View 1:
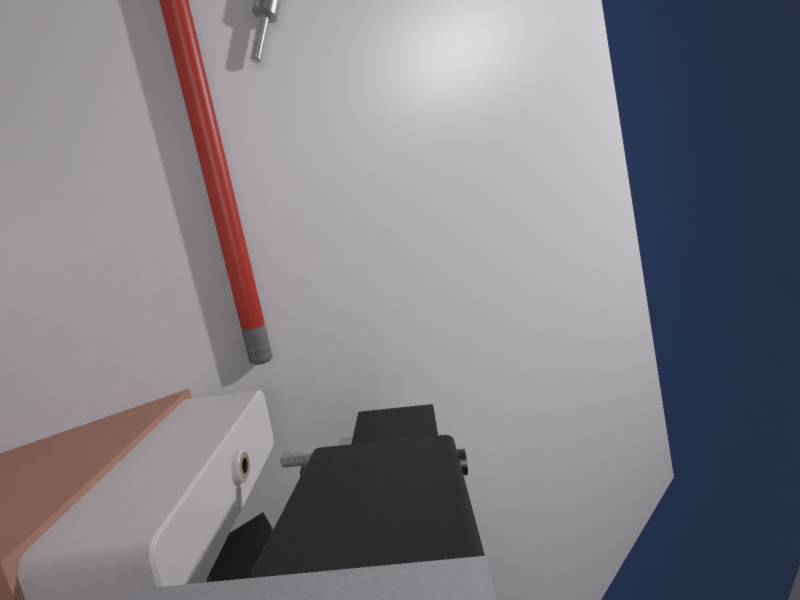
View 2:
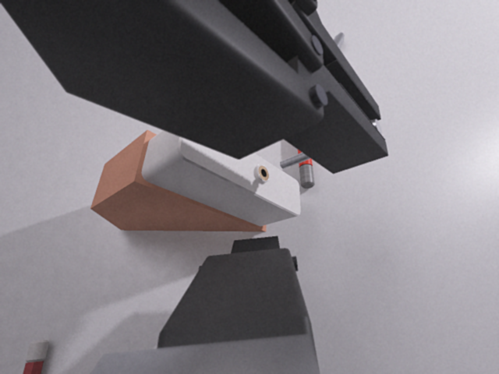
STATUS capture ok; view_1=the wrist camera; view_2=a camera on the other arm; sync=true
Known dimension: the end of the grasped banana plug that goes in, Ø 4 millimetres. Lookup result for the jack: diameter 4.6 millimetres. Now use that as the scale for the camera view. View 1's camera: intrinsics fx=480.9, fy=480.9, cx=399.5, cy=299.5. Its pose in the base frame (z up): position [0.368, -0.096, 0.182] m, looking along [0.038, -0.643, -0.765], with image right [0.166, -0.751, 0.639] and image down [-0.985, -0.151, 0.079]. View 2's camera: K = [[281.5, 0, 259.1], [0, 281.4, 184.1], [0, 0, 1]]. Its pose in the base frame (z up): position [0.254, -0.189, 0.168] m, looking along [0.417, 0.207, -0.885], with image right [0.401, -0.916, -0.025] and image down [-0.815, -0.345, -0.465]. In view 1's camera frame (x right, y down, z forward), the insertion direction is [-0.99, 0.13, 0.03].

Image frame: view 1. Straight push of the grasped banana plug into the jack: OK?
Yes. It's lined up and straight, so slide it straight in.

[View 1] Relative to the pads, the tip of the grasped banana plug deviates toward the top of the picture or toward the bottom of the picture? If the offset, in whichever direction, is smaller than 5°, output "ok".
ok
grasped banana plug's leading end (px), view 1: (281, 460)
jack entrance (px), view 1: (244, 465)
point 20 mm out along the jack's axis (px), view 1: (311, 457)
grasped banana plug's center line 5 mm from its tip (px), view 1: (297, 459)
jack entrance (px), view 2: (263, 173)
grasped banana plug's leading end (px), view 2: (281, 165)
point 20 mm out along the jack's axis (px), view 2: (297, 158)
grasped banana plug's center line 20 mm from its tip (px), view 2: (318, 150)
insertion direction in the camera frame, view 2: [-0.75, 0.30, 0.59]
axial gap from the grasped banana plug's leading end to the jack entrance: 1.10 cm
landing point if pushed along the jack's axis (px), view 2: (263, 172)
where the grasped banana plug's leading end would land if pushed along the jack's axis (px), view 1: (244, 465)
